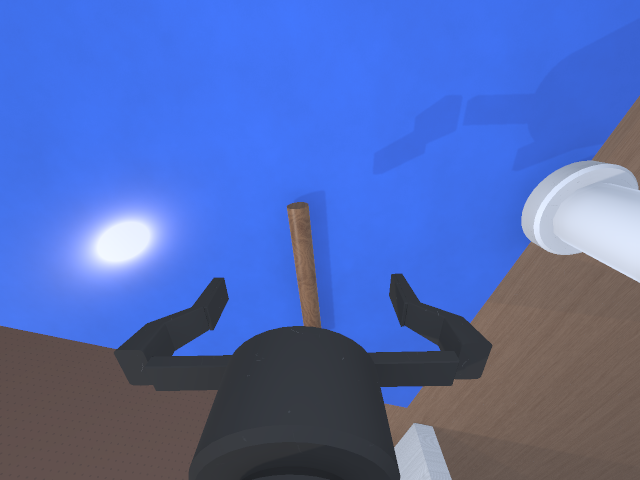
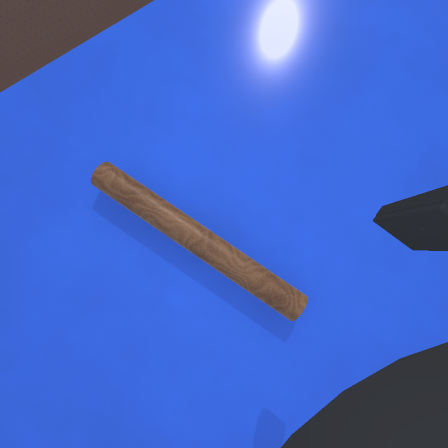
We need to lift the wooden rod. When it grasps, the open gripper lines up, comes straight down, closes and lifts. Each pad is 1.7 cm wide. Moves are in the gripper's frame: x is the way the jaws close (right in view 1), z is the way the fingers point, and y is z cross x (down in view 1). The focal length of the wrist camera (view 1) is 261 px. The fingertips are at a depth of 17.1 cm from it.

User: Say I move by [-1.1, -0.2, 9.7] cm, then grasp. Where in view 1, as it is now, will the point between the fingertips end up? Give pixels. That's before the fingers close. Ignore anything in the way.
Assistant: [300, 226]

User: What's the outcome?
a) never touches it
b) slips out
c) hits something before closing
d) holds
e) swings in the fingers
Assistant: d
